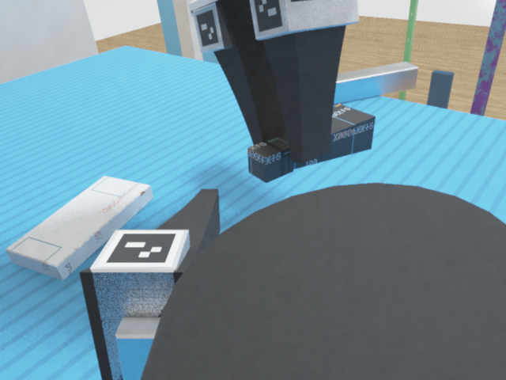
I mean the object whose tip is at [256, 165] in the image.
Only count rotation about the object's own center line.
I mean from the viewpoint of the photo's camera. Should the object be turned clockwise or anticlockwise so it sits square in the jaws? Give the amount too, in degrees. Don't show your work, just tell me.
16.0° anticlockwise
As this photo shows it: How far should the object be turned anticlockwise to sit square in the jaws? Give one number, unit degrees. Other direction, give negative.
16.0
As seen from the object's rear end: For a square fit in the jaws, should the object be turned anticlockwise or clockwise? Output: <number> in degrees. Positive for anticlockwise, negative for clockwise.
-16.0
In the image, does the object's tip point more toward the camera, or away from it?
Toward
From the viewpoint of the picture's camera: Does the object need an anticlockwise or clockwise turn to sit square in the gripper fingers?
Anticlockwise
